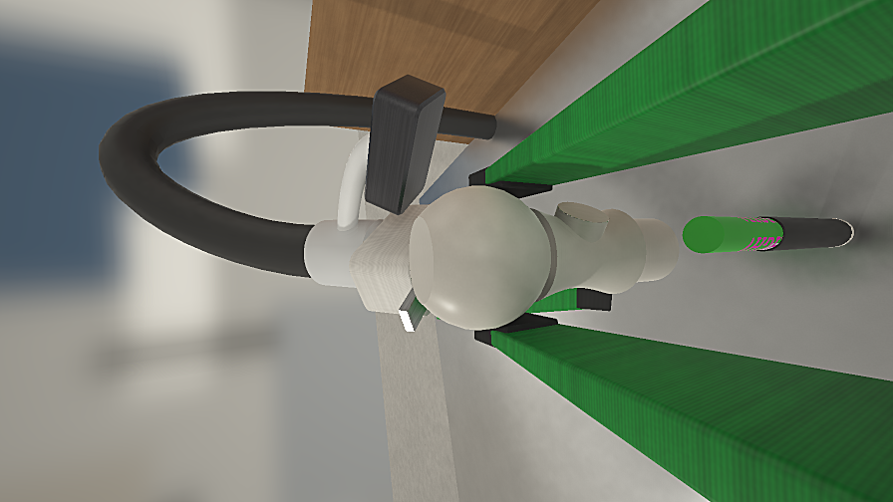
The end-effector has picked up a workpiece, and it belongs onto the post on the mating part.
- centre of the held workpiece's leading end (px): (648, 249)
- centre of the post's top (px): (702, 234)
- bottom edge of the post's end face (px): (702, 253)
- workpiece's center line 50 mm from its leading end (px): (534, 254)
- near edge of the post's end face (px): (724, 233)
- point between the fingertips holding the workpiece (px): (496, 256)
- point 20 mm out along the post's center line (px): (677, 235)
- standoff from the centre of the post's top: 56.9 mm
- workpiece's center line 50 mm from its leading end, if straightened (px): (545, 254)
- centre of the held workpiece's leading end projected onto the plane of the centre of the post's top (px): (728, 246)

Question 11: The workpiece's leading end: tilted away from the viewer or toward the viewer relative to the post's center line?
toward

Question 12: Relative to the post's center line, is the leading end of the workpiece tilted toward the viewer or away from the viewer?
toward

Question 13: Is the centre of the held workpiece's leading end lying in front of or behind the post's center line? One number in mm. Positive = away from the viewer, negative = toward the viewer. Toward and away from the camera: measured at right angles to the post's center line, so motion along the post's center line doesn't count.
-10.2

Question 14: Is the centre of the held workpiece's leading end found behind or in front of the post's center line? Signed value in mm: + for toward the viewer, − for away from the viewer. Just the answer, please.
10.2

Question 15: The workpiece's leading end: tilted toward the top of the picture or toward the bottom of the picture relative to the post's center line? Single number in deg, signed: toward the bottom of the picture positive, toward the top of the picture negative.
0

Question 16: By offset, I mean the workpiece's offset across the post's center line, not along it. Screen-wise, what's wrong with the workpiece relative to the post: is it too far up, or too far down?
It's too far down on the screen.

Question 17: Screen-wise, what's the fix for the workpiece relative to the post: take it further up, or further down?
Take it further up on the screen.
